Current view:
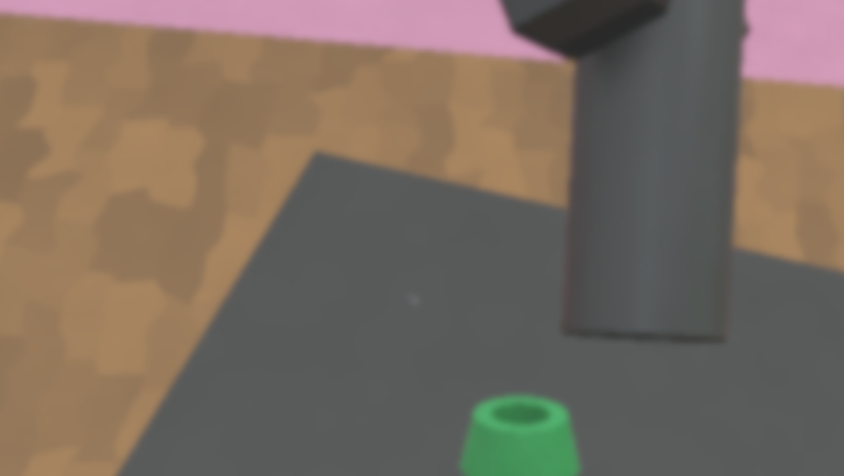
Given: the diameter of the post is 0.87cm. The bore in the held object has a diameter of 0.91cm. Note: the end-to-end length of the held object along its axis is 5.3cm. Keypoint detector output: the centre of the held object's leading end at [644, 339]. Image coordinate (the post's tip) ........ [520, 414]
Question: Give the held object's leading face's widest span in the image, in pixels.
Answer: 167 px
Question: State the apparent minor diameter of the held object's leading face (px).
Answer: 4 px
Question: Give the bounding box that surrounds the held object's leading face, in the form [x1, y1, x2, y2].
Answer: [560, 334, 727, 343]
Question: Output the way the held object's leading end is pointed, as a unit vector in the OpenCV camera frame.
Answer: [-0.05, 1.00, 0.04]
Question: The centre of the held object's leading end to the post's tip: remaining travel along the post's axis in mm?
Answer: 3.8 mm
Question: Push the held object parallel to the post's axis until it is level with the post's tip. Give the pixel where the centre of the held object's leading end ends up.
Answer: [641, 386]
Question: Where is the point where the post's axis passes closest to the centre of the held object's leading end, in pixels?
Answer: [521, 364]
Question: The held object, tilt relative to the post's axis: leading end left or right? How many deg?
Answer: Left, 1°
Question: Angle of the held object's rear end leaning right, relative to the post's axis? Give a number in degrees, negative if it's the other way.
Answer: 1
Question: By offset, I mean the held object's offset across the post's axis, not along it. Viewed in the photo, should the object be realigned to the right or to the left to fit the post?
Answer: Left
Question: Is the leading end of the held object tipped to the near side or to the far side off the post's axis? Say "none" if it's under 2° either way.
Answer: Near side
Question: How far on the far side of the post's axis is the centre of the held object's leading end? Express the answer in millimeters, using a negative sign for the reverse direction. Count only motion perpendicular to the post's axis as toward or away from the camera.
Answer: 6.5
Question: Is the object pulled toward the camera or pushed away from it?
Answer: pushed
